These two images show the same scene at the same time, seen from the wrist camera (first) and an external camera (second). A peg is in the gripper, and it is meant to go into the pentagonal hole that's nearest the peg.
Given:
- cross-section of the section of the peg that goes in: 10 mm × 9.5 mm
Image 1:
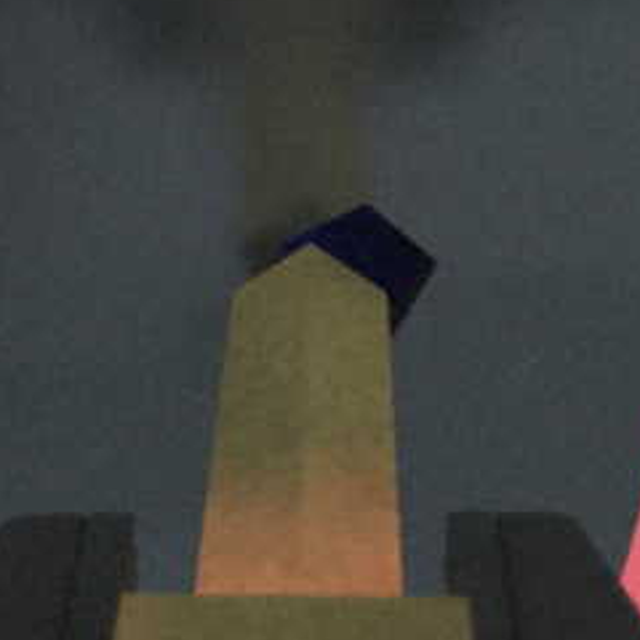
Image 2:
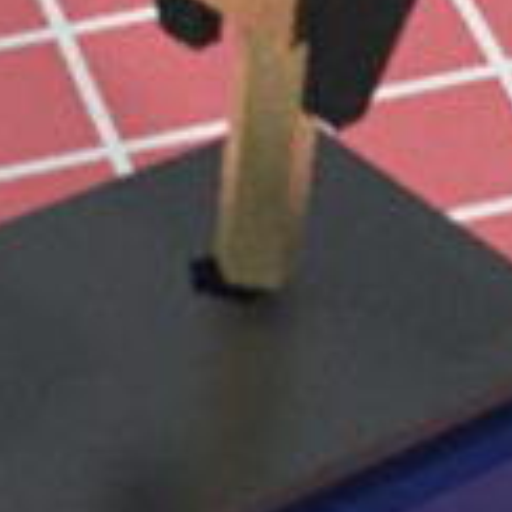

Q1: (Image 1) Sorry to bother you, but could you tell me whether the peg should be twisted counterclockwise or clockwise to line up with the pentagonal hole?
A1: Clockwise
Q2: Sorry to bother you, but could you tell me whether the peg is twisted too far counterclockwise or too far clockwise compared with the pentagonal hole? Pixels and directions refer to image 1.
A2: Counterclockwise
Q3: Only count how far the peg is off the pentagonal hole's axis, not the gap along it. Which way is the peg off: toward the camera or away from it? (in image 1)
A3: Away from the camera, 0.9 mm.
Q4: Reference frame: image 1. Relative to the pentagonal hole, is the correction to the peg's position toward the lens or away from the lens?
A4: Toward the lens
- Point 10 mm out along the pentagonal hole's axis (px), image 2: [236, 204]
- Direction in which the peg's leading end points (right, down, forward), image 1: [-0.02, -0.45, 0.89]
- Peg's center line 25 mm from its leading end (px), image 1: [300, 568]
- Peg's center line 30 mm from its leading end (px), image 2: [279, 40]
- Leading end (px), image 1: [309, 313]
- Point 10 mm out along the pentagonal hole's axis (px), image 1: [360, 361]
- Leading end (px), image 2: [256, 264]
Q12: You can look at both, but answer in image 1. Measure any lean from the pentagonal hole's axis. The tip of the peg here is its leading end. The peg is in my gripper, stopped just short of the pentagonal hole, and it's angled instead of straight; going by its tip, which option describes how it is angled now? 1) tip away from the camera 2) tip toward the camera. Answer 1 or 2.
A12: 1
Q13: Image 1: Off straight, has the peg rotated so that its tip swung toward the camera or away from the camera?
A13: Away from the camera
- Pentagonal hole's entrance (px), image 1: [354, 276]
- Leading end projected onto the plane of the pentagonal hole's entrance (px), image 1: [309, 289]
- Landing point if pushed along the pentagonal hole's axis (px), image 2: [254, 285]
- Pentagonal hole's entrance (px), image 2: [229, 277]
